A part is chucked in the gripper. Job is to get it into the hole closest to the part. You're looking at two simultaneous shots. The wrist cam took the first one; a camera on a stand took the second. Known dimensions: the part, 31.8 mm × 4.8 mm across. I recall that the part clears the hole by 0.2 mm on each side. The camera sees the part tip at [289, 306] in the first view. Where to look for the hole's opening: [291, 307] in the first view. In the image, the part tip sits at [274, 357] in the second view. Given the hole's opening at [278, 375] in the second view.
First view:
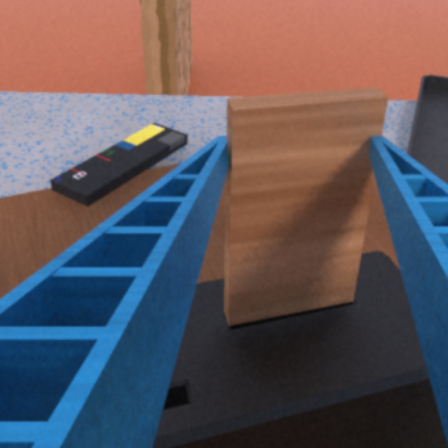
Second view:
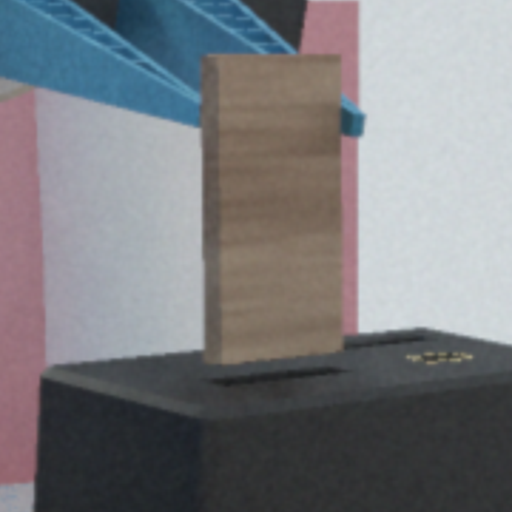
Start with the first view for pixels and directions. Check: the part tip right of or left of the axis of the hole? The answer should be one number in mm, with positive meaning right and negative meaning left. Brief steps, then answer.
Leading end at [289, 306], hole at [291, 307]
Gap along the axis ≈ 2.9 mm
Pushed straight in, it lands at [289, 315]
Its miss has a component of 1.6 px left
Scale that way ≈ 4.0 px/mm
Offset = 1.6 / 4.0 = 0.4 mm
Answer: -0.4
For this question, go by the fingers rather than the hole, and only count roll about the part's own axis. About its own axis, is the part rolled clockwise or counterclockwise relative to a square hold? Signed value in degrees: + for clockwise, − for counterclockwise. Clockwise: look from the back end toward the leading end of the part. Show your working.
Across its leading end, its midline runs from [226, 318] to [349, 295]
Square in the fingers, that would run from [224, 302] to [354, 310]
So it's rolled about 19° counterclockwise
Answer: -19
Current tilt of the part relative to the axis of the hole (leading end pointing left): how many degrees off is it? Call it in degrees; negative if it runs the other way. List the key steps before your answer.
Leading end at [289, 306]
50 mm back along its center line: [307, 127]
If it were straight, that would be at [298, 116]
The difference has a component of 9.4 px right
At about 4.89 px/mm, that's 9.4 / 4.89 = 1.9 mm
Its back end leans asin(1.9 / 50) = 2° that way, so its leading end points left
Answer: 2
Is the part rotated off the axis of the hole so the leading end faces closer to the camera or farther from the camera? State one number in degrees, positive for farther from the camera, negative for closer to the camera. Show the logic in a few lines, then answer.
If it were straight, the part would be seen about 50° from end-on
It's seen about 44° from end-on
Its back end leans 50 - 44 = 6° closer to the camera, so its leading end points farther from the camera
Answer: 6
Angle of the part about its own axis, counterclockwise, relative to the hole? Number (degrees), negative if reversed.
-1
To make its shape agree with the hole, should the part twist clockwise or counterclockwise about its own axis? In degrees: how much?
1 degree counterclockwise
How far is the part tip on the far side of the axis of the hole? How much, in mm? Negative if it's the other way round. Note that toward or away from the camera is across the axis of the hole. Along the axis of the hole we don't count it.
-2.9
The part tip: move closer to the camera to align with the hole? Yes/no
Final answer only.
No
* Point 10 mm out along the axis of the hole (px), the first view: [292, 275]
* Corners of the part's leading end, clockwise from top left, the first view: [223, 311], [345, 288], [352, 301], [228, 326]
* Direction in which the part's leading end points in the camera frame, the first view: [-0.08, 0.85, 0.52]
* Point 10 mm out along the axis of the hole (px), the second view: [281, 323]
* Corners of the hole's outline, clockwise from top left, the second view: [206, 380], [327, 366], [347, 371], [226, 385]
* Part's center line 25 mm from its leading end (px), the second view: [273, 225]
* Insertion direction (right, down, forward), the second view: [-0.04, 0.98, 0.20]
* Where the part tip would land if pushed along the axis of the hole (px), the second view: [273, 373]
